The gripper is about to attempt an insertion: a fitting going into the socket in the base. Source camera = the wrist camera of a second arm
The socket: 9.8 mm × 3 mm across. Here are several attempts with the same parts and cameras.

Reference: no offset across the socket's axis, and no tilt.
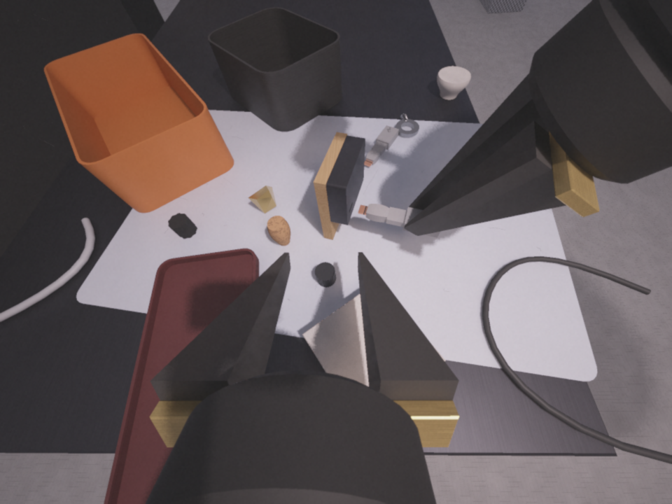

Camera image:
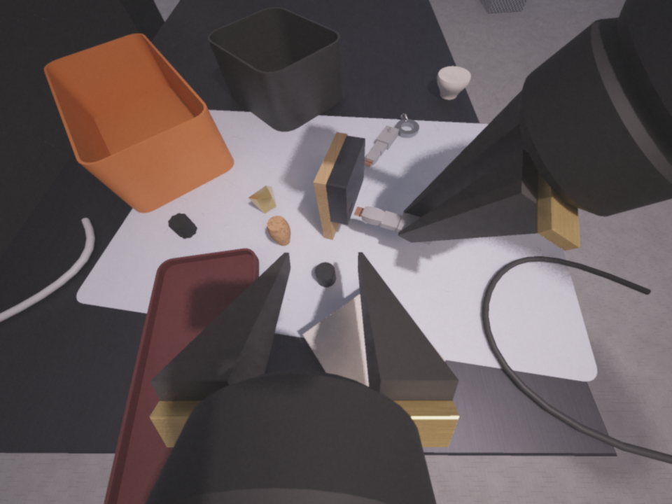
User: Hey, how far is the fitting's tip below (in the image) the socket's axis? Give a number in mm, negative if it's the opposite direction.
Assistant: +2.0
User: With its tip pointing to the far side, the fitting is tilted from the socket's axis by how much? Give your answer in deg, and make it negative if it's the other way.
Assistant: +4

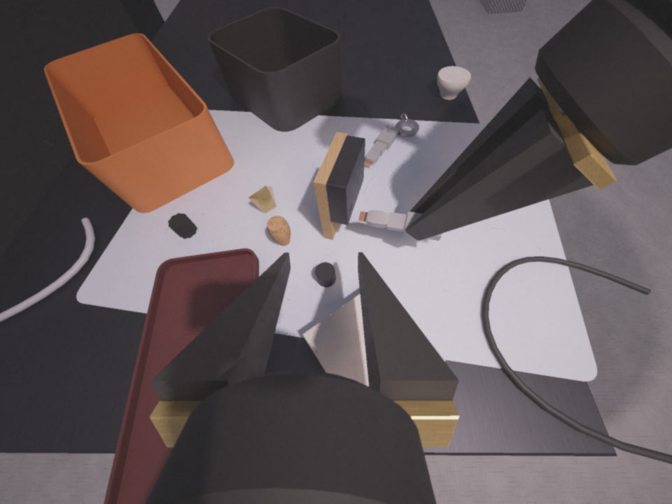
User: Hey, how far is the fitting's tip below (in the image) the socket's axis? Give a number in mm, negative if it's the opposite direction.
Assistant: +5.7
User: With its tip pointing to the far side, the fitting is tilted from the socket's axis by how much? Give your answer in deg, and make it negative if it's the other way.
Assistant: +2

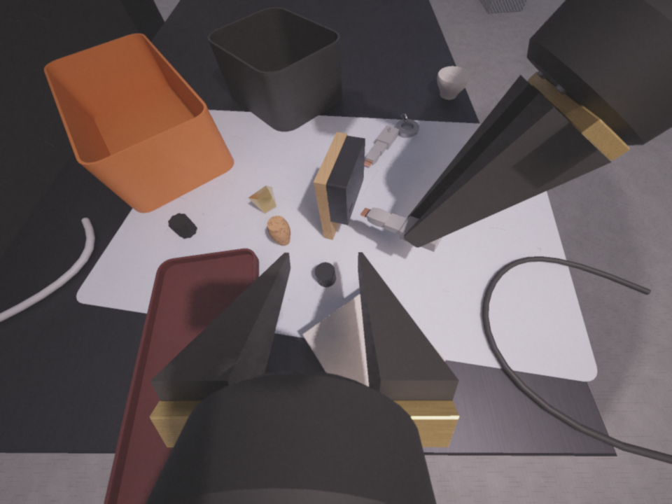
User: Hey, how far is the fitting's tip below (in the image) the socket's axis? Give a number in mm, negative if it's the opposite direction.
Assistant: +1.4
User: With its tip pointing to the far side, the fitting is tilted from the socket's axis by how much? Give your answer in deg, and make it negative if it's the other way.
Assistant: +18

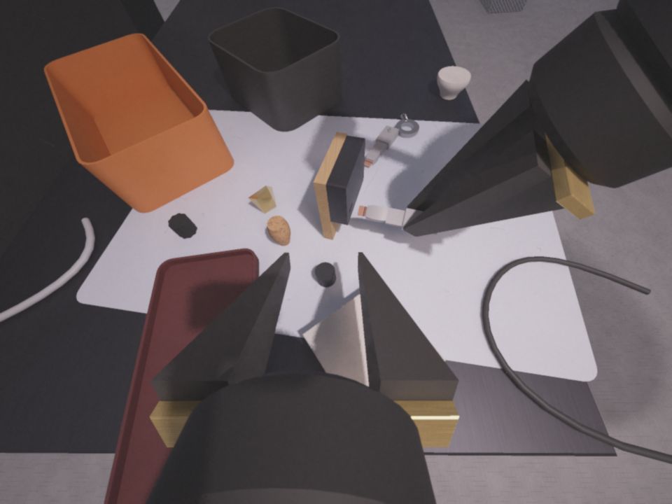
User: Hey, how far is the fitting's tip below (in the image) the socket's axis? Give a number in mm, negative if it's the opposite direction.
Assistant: +1.1
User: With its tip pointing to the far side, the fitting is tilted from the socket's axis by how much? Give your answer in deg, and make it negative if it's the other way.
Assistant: -3

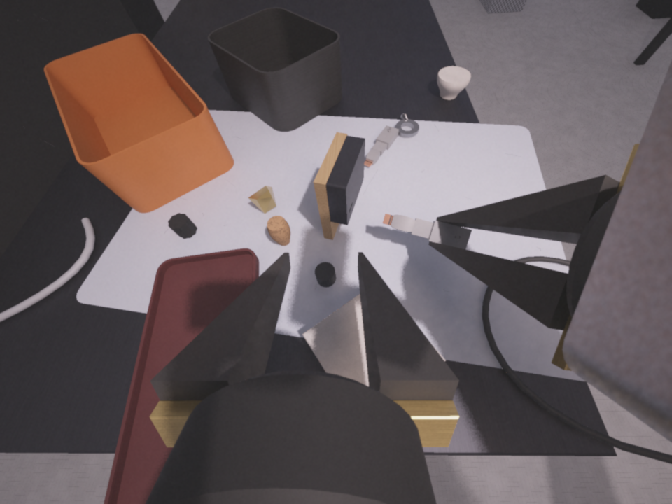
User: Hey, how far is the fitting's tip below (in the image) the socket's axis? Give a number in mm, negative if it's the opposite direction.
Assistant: +3.4
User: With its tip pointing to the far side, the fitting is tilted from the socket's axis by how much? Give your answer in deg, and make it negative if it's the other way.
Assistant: -1

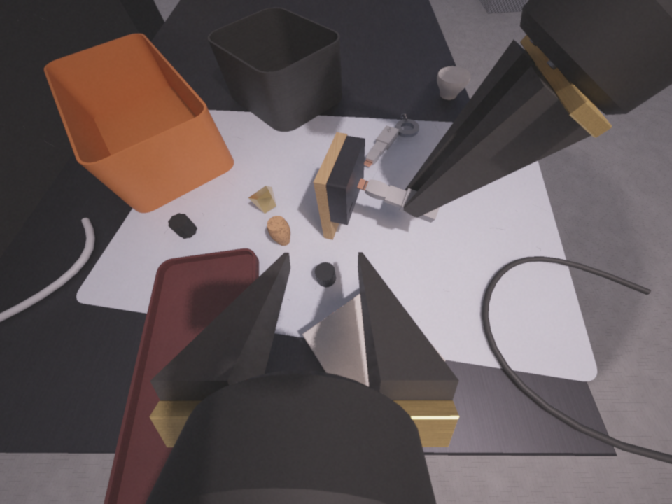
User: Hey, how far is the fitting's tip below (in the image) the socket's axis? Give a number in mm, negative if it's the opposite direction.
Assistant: -21.0
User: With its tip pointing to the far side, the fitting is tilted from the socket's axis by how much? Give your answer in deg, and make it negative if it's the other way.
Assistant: -5

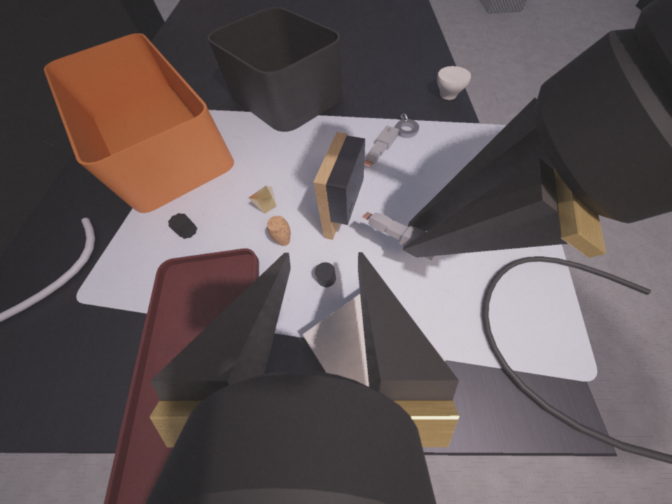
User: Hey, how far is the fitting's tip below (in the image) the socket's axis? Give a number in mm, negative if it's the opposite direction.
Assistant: +3.6
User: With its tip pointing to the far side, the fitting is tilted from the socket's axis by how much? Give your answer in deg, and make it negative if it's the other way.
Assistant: +13
